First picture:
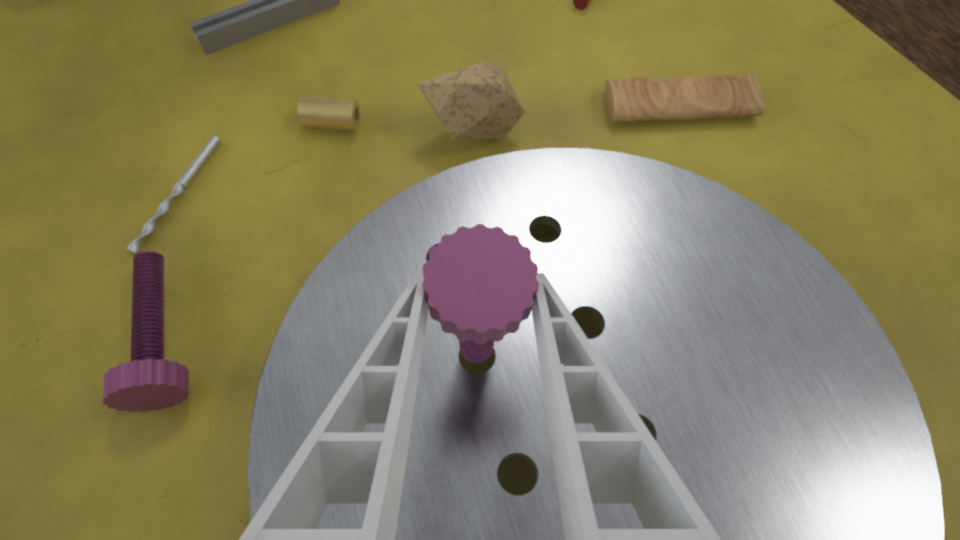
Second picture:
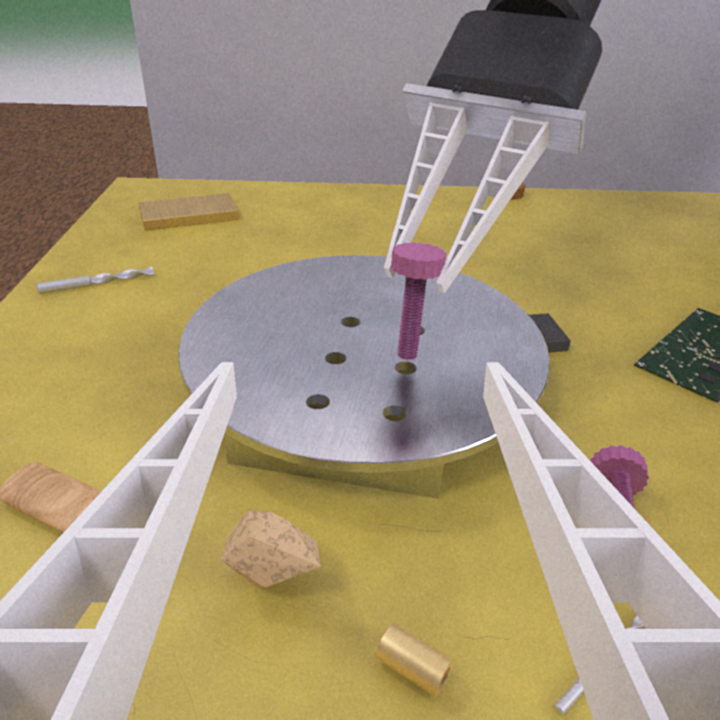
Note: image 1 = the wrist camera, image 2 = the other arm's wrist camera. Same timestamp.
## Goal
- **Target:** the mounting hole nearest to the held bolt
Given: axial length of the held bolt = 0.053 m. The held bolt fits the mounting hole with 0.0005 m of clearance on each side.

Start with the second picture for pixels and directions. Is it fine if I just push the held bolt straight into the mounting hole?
Not yet. Swing the held bolt's back end 6° nearer to the camera, pivoting on its tip. Then push it straight in.

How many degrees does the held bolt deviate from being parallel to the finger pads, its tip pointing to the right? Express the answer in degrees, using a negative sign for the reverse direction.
1
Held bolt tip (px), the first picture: (476, 346)
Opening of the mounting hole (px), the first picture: (477, 355)
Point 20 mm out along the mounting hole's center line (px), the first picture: (477, 329)
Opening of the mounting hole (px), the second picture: (405, 367)
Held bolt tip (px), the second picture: (407, 355)
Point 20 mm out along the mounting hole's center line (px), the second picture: (408, 333)
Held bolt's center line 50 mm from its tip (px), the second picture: (418, 257)
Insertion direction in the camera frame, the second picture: [-0.03, 0.82, 0.58]
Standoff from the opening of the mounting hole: 7.4 mm
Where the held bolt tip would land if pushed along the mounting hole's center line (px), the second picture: (406, 368)
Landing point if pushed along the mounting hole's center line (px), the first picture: (476, 355)
